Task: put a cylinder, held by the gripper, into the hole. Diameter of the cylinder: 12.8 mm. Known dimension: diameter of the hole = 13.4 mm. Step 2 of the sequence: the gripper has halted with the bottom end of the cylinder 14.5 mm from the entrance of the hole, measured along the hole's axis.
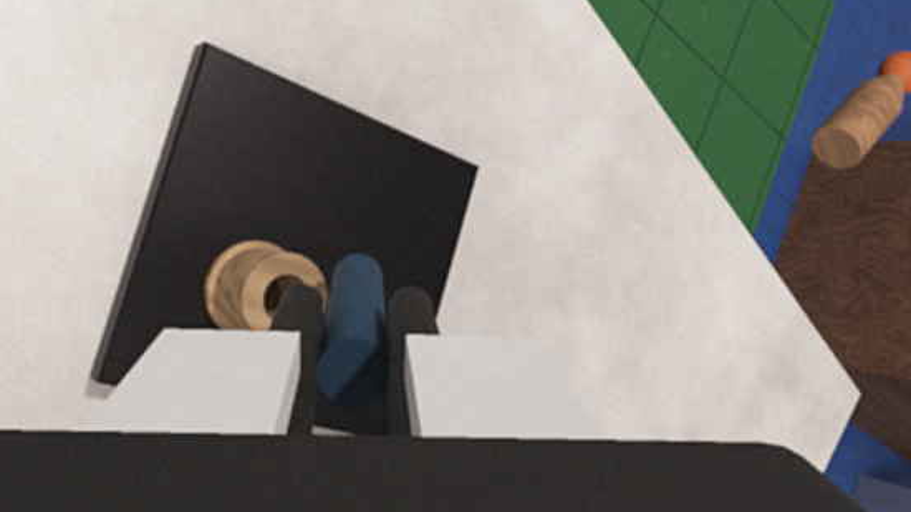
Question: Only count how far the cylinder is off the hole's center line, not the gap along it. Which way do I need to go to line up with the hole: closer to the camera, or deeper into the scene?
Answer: Closer to the camera.

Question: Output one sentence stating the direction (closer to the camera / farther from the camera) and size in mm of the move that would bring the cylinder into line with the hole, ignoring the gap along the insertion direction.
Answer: Move it 11.6 mm closer to the camera.

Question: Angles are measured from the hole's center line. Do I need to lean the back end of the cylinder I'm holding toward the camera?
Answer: No.

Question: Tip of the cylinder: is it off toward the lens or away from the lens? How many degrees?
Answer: Away from the lens, 27°

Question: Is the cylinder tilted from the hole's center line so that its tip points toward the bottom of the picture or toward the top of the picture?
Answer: Up

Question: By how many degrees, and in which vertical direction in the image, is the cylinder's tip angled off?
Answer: 14° up

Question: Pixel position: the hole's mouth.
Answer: (286, 299)

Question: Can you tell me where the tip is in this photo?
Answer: (357, 277)

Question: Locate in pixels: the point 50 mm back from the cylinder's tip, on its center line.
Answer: (355, 334)

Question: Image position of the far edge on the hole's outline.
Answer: (308, 303)

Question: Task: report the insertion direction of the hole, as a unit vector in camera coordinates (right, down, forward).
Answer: [-0.54, -0.07, 0.84]

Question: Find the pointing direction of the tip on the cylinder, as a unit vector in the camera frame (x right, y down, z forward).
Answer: [-0.05, -0.21, 0.98]

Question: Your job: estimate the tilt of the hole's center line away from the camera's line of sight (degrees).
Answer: 26°

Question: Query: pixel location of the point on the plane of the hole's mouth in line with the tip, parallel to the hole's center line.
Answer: (331, 272)

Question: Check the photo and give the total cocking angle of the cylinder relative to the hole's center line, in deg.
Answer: 31°
